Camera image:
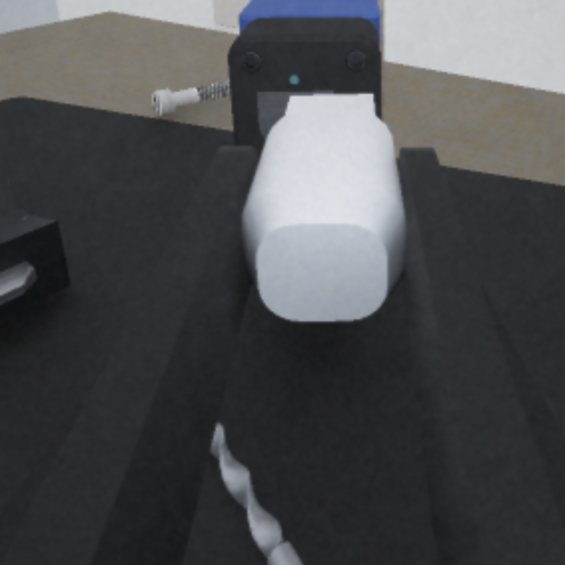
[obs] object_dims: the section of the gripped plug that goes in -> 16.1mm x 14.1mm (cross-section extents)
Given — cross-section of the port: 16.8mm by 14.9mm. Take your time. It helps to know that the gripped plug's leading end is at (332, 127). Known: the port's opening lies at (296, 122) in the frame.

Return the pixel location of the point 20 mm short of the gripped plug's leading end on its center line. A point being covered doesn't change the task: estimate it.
(329, 175)

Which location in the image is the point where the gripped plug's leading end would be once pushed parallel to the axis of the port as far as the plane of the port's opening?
(334, 103)

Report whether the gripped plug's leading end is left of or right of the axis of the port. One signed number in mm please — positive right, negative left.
8

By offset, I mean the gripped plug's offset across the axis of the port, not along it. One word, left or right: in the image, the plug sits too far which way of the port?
right

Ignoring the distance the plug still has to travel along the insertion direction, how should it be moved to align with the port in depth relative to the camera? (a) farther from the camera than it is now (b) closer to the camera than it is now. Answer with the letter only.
a

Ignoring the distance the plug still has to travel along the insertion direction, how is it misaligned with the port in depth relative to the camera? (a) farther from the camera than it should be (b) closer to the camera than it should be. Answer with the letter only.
b

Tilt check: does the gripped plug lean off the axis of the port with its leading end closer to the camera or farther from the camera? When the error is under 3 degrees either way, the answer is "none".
none

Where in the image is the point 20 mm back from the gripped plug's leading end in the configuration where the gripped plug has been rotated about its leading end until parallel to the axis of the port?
(329, 175)
